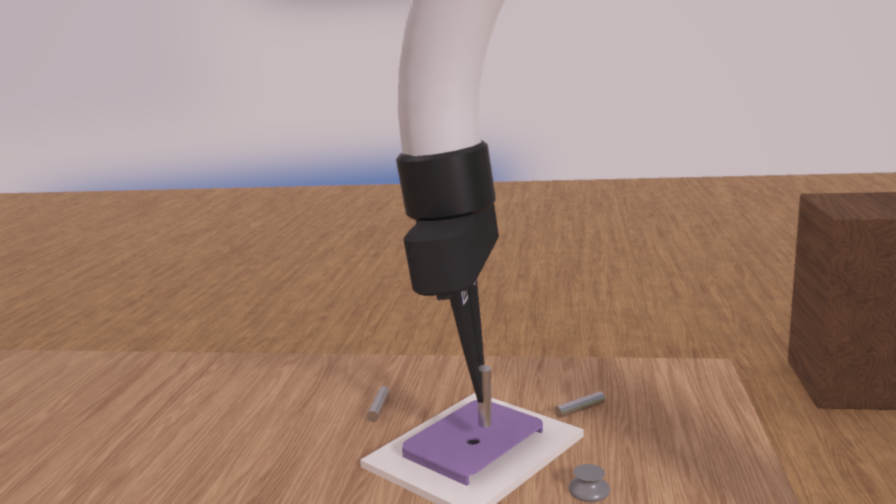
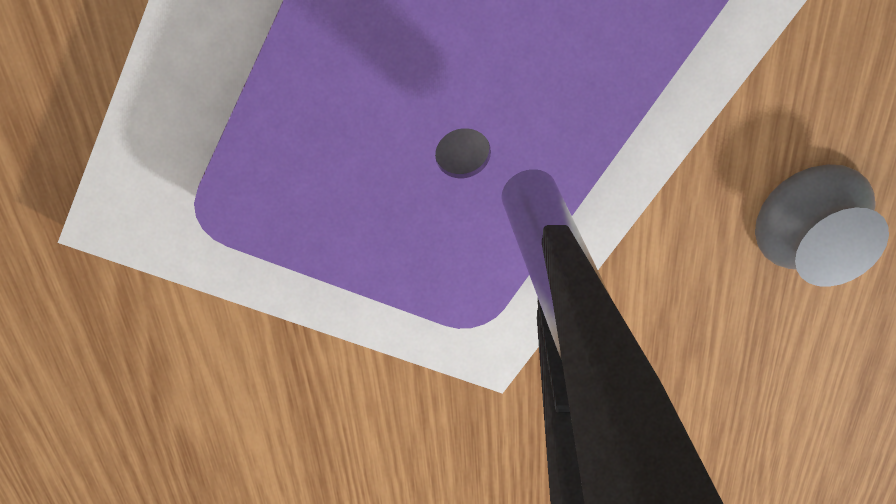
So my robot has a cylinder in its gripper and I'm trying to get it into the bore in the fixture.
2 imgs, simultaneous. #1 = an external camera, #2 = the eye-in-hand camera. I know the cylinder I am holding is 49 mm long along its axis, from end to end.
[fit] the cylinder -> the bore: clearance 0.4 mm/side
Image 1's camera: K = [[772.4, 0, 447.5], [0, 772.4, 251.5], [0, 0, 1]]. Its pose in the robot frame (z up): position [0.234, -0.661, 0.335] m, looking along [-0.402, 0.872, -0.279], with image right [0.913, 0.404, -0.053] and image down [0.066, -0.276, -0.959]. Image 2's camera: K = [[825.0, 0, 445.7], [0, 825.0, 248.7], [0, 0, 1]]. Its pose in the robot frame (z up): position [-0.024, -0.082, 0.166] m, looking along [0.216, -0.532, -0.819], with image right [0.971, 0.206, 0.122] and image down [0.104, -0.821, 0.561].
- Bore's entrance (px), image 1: [473, 441]
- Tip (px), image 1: [485, 424]
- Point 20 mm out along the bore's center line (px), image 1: [471, 418]
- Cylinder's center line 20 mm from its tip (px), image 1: [484, 401]
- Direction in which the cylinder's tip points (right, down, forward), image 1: [0.03, 0.95, 0.32]
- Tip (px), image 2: [529, 193]
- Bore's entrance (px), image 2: [463, 153]
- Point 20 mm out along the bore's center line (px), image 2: [478, 204]
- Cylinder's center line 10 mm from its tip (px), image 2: [541, 223]
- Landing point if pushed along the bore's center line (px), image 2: [513, 154]
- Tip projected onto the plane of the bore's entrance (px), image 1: [485, 442]
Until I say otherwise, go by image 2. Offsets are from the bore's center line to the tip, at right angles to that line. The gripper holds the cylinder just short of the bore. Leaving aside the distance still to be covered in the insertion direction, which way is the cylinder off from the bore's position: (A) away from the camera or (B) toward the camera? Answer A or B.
A
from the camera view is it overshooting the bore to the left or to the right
to the right
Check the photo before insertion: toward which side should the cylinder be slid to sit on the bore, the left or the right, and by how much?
The left, 10 mm
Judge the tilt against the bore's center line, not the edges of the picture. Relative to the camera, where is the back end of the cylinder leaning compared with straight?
Away from the camera
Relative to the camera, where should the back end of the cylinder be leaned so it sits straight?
Toward the camera
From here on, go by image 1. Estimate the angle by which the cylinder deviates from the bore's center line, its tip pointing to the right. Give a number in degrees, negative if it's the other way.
-1.2
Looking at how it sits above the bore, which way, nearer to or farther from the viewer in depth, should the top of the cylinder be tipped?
Away from the viewer
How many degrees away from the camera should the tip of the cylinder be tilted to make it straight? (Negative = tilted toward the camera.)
-2.6°
